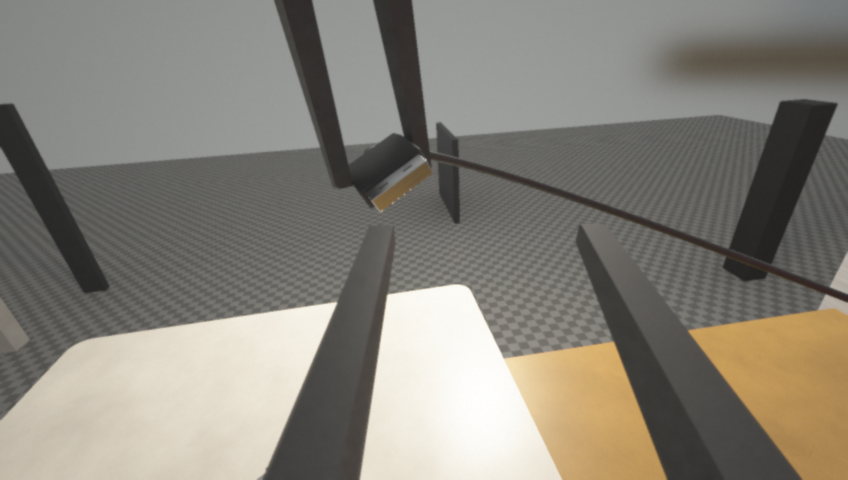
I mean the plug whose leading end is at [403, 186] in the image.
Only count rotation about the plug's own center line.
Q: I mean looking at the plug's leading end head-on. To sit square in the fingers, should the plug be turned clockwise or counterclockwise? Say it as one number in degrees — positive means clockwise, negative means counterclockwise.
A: 28

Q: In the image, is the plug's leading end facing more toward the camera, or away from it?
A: toward

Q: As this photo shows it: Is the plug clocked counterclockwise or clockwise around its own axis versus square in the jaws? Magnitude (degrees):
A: 28 deg counterclockwise

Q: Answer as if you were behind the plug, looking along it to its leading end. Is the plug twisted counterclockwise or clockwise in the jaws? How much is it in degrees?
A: 28 deg clockwise
